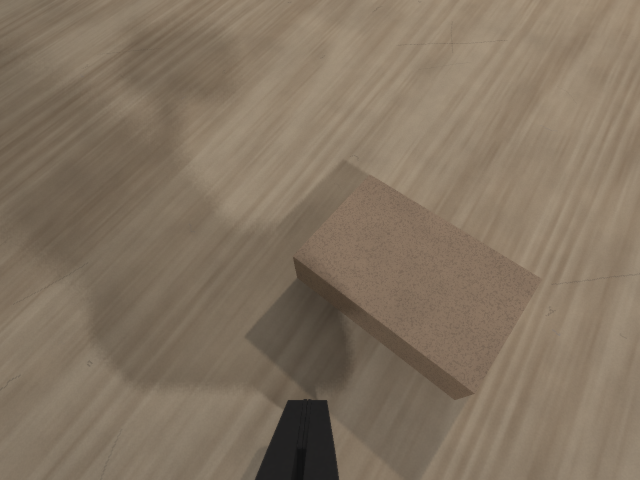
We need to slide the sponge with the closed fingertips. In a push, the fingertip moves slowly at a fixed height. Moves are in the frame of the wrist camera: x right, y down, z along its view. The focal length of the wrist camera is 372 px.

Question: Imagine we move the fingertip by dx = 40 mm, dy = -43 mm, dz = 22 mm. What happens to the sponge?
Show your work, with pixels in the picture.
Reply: The push goes from (307, 413) to (387, 308).
In the picture, it goes mostly up.
The center of mass is at (409, 278).
The push's line passes through the center of mass.
Pushing up, through the center of mass, slides it with almost no turn.
Answer: It slides along with almost no turn.
